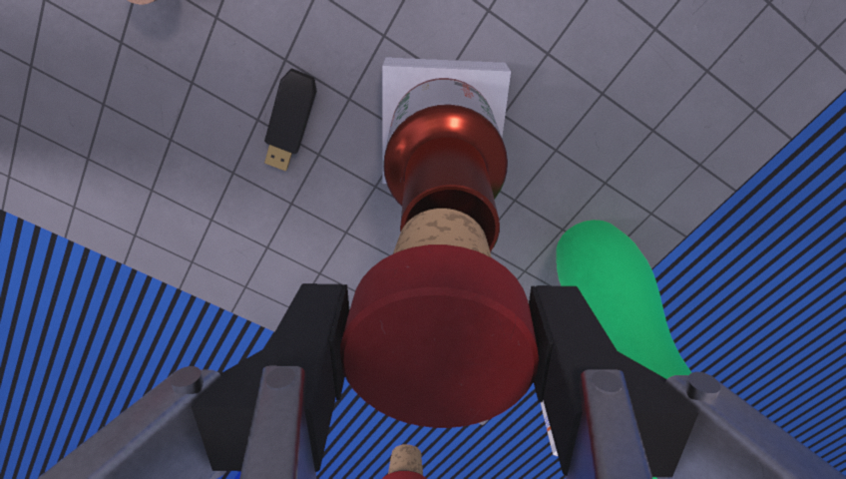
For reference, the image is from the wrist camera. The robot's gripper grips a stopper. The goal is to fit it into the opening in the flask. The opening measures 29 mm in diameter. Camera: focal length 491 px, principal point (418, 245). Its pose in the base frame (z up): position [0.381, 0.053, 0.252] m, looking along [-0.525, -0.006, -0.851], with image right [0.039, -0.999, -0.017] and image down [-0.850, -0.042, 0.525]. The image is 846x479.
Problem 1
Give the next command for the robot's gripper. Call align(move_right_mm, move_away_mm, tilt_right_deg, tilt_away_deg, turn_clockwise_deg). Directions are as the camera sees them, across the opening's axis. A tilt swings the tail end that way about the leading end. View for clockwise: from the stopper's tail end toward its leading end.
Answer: align(2.5, 8.5, 3, -2, 0)
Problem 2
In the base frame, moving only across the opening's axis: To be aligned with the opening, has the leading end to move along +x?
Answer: No
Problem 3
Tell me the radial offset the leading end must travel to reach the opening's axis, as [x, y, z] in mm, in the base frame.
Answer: [-8.2, -3.5, 0.0]
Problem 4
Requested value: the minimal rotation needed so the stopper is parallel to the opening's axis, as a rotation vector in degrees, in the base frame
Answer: [2, 2, 0]
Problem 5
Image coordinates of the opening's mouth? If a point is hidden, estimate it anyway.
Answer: (449, 230)
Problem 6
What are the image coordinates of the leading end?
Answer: (442, 247)
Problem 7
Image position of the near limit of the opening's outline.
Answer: (447, 189)
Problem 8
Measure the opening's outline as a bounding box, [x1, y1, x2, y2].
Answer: [404, 189, 495, 268]
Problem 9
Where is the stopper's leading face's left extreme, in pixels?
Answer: (398, 248)
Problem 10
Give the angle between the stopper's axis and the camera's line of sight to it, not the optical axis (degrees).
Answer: 34°
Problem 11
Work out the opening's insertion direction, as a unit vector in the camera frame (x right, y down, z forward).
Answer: [0.02, -0.52, 0.85]
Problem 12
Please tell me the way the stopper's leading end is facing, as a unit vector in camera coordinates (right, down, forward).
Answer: [0.06, -0.55, 0.83]
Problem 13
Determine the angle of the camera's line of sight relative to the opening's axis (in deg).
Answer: 30°
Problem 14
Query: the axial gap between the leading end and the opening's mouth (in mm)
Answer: 23 mm
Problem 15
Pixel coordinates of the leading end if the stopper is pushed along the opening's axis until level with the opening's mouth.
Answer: (440, 207)
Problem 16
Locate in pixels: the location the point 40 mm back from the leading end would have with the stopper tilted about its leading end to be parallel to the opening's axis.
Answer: (446, 353)
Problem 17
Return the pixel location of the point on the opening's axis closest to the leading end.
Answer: (452, 272)
